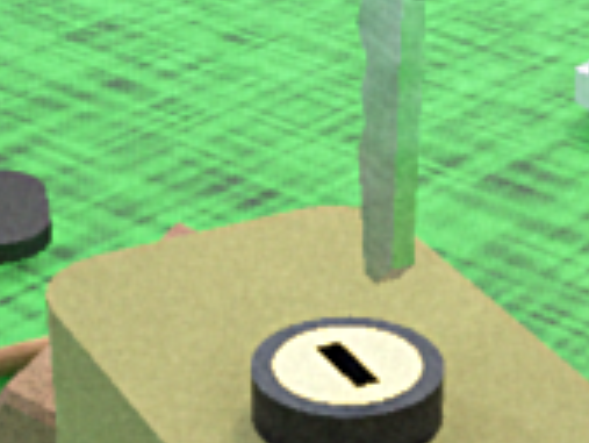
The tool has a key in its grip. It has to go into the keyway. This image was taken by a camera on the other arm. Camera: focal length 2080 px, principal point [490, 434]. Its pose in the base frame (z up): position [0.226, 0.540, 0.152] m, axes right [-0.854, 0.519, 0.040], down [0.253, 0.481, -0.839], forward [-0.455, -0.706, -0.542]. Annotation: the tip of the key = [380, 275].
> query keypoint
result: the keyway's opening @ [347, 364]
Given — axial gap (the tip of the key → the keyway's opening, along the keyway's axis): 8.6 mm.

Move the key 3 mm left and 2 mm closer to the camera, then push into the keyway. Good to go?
Yes. It's already straight, so go ahead.
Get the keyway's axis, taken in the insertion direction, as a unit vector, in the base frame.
[0.00, 0.00, -1.00]
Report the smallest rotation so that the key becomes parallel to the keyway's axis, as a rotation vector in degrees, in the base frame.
[0, 1, 0]
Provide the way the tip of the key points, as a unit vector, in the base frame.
[0.02, -0.01, -1.00]
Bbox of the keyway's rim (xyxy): [313, 340, 383, 389]
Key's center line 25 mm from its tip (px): [389, 29]
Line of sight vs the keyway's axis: 59°
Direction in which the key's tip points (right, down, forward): [-0.06, 0.84, 0.54]
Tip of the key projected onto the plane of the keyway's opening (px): [379, 353]
